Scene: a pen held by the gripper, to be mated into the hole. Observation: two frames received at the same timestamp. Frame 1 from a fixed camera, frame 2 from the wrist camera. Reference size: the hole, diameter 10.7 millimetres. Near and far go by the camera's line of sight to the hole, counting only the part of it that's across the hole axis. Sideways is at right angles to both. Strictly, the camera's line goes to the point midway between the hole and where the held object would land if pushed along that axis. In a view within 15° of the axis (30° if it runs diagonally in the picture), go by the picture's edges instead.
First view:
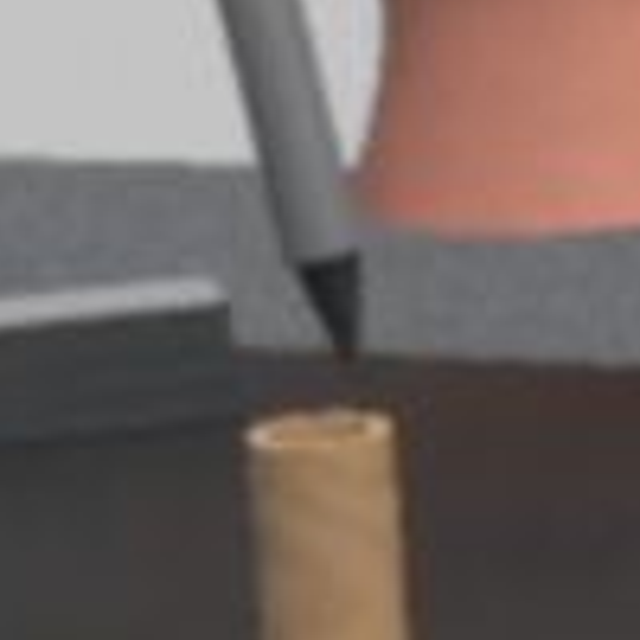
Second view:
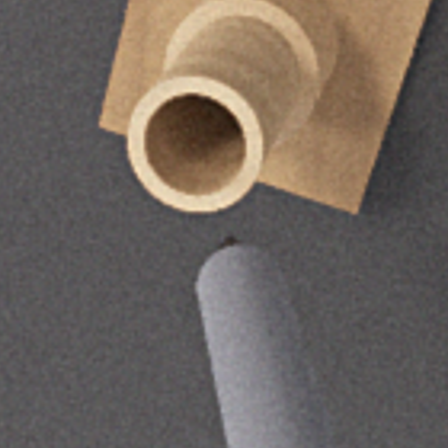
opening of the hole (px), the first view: [319, 431]
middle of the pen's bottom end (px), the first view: [358, 383]
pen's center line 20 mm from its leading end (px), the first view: [307, 186]
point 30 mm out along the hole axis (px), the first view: [295, 126]
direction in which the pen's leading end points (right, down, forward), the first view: [0.25, 0.97, 0.01]
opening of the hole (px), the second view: [194, 145]
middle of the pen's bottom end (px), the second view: [227, 238]
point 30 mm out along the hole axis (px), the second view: [123, 251]
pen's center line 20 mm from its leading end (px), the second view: [248, 316]
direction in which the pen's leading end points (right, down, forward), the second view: [-0.09, -0.50, 0.86]
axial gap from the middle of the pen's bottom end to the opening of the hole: 3 mm
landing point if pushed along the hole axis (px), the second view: [232, 230]
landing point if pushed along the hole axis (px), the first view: [360, 408]
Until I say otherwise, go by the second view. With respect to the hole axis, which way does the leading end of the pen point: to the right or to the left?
left
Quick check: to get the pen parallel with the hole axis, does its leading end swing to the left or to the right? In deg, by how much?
14 deg right
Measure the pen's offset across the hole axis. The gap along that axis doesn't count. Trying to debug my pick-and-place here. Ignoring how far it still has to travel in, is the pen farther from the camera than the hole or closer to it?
Farther
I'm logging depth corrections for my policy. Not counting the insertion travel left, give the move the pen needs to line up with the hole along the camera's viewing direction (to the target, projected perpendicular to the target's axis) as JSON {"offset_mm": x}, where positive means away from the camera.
{"offset_mm": -6}
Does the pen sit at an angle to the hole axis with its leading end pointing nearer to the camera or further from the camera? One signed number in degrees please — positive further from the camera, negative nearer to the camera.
8
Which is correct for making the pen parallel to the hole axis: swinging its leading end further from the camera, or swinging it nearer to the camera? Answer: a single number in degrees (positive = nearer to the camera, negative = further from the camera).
8
